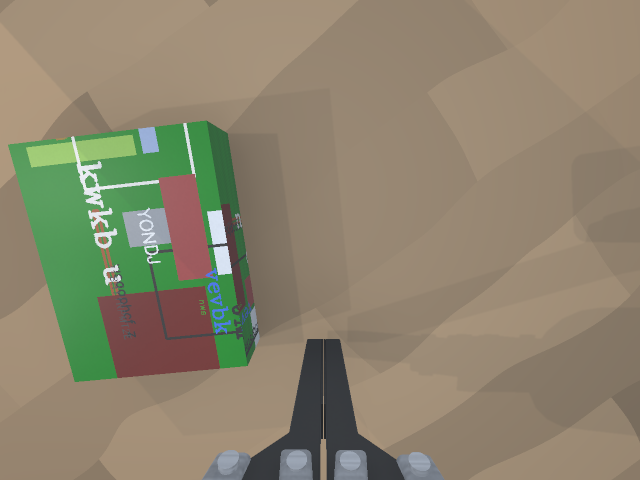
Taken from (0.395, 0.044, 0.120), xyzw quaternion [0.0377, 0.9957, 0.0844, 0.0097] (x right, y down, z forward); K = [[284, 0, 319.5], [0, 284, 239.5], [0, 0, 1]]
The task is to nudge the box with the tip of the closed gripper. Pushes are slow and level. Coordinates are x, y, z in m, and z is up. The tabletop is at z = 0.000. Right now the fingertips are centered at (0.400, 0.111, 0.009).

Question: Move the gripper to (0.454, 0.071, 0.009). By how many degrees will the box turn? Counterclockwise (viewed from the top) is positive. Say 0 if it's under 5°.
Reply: -6
